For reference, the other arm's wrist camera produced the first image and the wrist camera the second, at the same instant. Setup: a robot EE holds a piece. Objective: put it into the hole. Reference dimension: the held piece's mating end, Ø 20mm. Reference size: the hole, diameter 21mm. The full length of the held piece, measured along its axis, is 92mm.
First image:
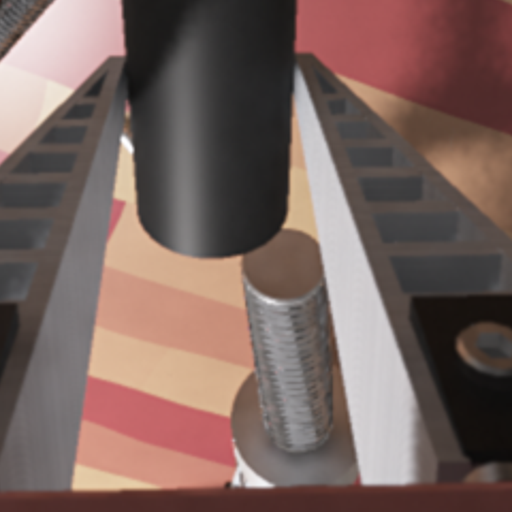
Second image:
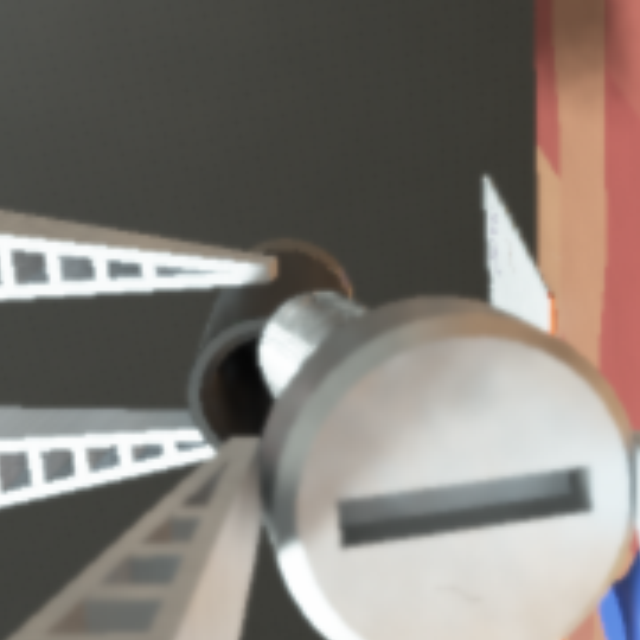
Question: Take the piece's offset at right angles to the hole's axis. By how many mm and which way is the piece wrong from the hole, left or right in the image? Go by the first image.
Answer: 15 mm right

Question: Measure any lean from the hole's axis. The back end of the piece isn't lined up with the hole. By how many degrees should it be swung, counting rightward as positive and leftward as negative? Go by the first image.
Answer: -5°

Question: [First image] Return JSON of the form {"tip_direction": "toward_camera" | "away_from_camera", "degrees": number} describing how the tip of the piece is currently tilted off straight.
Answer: {"tip_direction": "toward_camera", "degrees": 11}

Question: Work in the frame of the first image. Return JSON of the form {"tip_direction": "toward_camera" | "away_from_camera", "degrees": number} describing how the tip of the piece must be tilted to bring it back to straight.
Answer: {"tip_direction": "away_from_camera", "degrees": 11}

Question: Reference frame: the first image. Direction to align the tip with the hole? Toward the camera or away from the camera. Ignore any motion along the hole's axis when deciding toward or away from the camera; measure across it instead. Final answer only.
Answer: Toward

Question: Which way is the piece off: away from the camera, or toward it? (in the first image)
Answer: away
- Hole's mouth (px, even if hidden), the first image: (212, 204)
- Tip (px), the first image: (284, 262)
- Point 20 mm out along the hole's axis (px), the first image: (213, 278)
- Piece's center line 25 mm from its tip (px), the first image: (289, 321)
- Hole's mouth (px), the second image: (269, 395)
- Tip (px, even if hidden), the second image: (320, 350)
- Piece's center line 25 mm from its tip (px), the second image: (348, 379)
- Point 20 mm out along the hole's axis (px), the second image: (262, 432)
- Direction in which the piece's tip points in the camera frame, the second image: [-0.23, -0.17, 0.96]
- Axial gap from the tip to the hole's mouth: 27 mm
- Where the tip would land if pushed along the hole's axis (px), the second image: (324, 307)
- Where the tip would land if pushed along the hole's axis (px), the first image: (287, 166)
